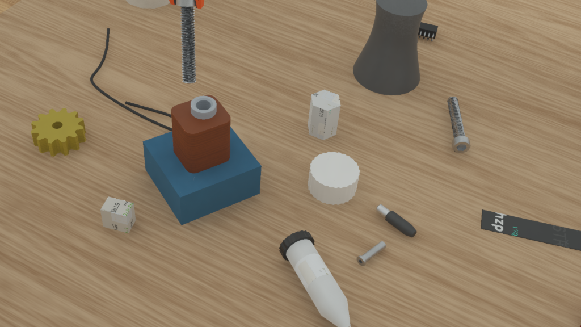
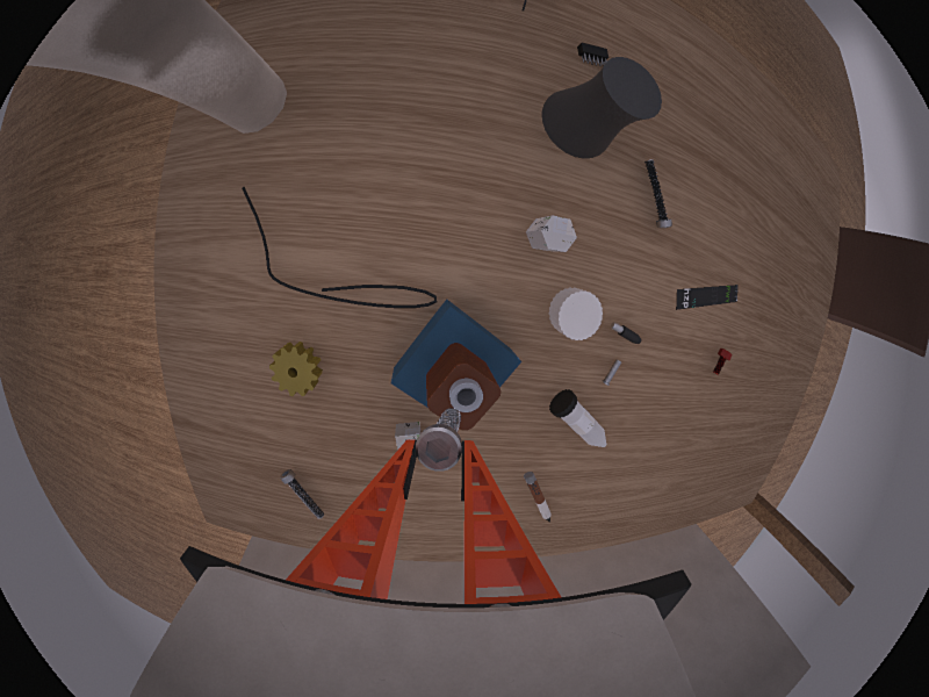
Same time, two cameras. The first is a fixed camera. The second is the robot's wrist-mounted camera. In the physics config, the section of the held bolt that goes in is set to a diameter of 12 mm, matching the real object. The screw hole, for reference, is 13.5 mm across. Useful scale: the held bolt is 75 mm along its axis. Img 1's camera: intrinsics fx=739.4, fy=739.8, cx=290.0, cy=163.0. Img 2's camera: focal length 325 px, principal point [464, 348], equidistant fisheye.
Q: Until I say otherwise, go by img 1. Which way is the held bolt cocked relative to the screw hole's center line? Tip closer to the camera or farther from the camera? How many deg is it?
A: closer, 22°
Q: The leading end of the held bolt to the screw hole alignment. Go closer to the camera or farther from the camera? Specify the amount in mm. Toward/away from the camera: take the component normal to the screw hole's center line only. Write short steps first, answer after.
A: Img 1: tip at [189, 81], screw hole at [203, 103]
Img 2: tip at [451, 417], screw hole at [466, 398]
Let g be the gap along the axis, d the offset away from img 1's camera, and s the offset to the right in img 1
s ≈ -11.9 mm
In img 1 it looks 19.2 mm out along the axis: 0.75 g + 0.66 d + 0.01 s = 19.2
In img 2 it looks 8.5 mm out along the axis: 0.46 g - 0.87 d - 0.16 s = 8.5
Solving: g = 22.1 mm, d = 4.1 mm
Answer: closer, 4.1 mm
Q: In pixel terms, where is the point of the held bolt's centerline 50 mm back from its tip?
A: [187, 24]
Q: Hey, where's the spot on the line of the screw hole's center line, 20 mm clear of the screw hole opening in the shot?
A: [203, 86]
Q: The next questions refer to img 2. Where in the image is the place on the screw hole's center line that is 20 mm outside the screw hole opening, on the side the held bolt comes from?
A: [471, 412]
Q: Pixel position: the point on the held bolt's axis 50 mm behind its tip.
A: [443, 435]
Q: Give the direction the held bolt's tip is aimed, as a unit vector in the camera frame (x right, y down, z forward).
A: [0.03, 0.03, 1.00]
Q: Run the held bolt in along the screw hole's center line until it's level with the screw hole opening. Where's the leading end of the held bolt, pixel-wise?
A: [448, 401]
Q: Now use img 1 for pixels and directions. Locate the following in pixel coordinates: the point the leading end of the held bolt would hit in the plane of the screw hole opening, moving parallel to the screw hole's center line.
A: [189, 101]
